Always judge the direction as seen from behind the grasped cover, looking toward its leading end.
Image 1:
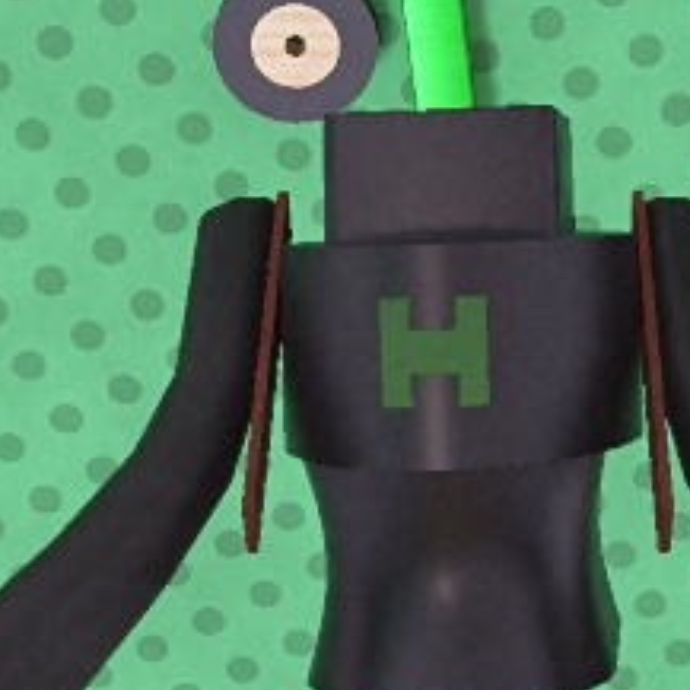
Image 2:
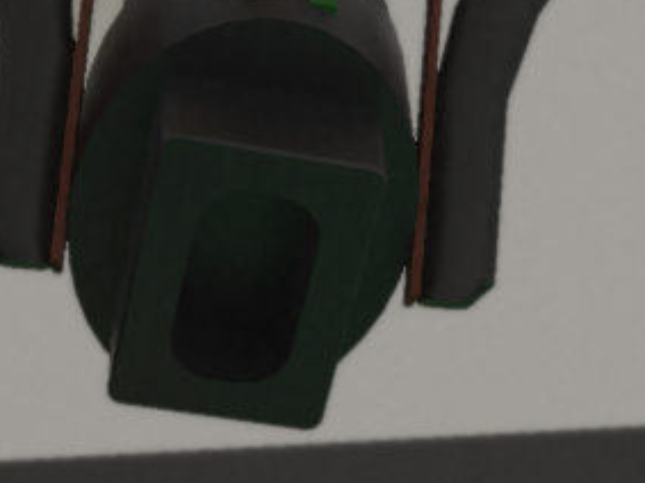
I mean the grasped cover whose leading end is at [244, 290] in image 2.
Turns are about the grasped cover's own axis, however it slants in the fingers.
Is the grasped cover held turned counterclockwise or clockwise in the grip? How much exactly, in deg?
counterclockwise, 5 degrees
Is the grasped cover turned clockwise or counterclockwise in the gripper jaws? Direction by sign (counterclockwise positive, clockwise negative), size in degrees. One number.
5
